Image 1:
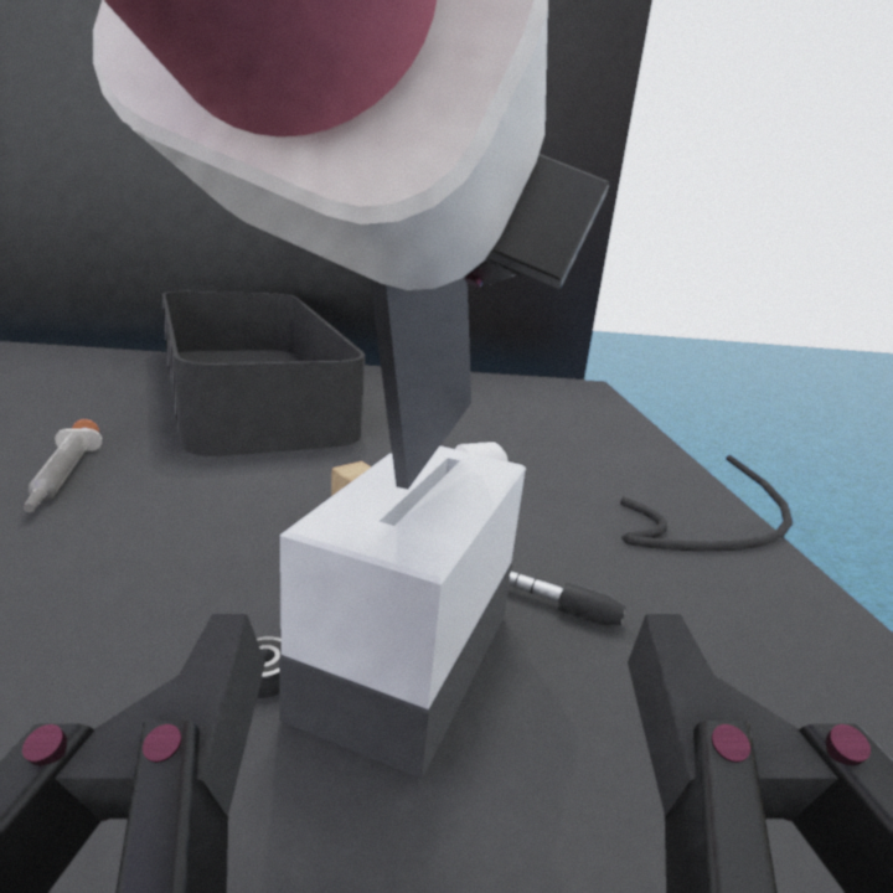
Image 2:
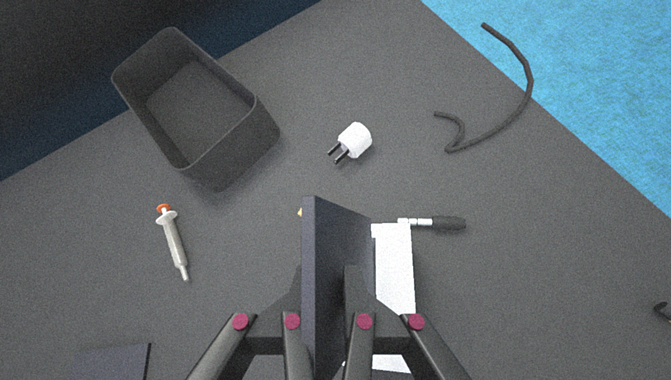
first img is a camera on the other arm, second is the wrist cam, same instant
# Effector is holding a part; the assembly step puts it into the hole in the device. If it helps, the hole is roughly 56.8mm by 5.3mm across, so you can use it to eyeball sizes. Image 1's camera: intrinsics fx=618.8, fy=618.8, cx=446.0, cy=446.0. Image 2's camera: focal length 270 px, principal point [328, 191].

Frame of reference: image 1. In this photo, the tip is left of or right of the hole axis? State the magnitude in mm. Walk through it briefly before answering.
Tip at [437, 441], hole at [424, 487]
Gap along the axis ≈ 13.9 mm
Pushed straight in, it lands at [433, 478]
Its miss has a component of 8.9 px right
Scale that way ≈ 2.95 px/mm
Offset = 8.9 / 2.95 = 3.0 mm
Answer: right, 3.0 mm
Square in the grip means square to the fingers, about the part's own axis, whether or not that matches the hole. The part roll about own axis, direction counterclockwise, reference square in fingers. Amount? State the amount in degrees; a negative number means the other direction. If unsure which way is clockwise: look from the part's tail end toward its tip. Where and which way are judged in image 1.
1
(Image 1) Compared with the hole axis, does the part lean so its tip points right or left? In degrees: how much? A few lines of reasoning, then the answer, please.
Tip at [437, 441]
50 mm back along its center line: [426, 297]
If it were straight, that would be at [451, 290]
The difference has a component of 23.5 px left
At about 3.34 px/mm, that's 23.5 / 3.34 = 7.0 mm
Its tail end leans asin(7.0 / 50) = 8° that way, so its tip points right
Answer: right, 8°
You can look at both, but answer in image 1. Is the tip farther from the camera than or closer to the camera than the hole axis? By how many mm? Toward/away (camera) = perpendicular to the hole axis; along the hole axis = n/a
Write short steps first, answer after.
Tip at [437, 441], hole at [424, 487]
Gap along the axis ≈ 13.9 mm
Pushed straight in, it lands at [433, 478]
Its miss has a component of 9.4 px farther from the camera
Scale that way ≈ 1.27 px/mm
Offset = 9.4 / 1.27 = 7.4 mm
Answer: farther, 7.4 mm
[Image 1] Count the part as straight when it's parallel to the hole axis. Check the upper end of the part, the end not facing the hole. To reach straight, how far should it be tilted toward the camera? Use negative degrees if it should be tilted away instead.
-11°
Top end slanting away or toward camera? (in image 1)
toward
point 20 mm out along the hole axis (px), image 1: [429, 431]
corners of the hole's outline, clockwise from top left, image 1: [378, 521], [447, 457], [460, 460], [394, 526]
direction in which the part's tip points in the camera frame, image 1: [0.05, 0.84, 0.54]
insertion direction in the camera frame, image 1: [-0.09, 0.92, 0.37]
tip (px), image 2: [369, 265]
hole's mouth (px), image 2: [372, 281]
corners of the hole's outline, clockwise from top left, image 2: [367, 237], [375, 237], [376, 331], [367, 331]
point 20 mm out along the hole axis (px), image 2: [367, 277]
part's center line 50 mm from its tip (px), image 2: [347, 275]
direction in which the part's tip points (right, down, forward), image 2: [0.33, 0.17, 0.93]
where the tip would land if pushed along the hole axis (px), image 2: [372, 268]
